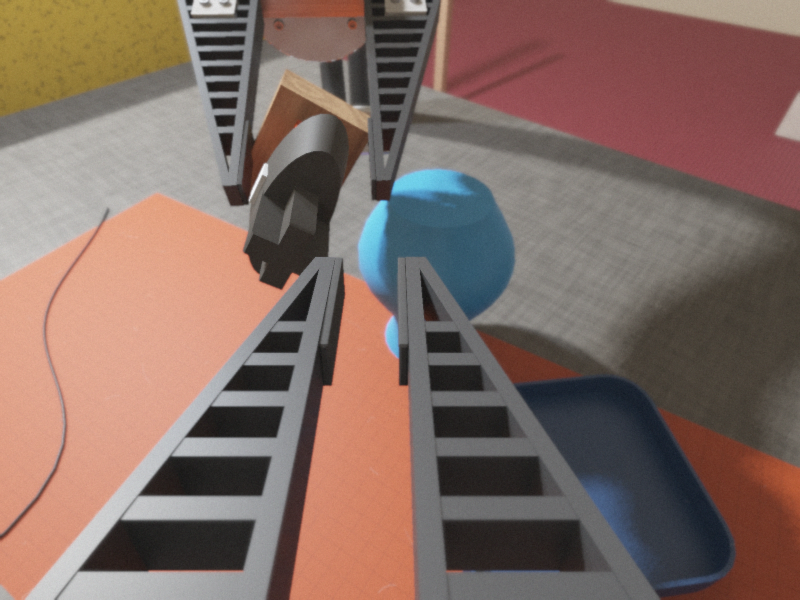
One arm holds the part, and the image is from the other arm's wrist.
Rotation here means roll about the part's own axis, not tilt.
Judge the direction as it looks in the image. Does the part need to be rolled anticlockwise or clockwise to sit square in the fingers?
anticlockwise

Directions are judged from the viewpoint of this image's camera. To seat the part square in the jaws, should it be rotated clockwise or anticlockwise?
anticlockwise
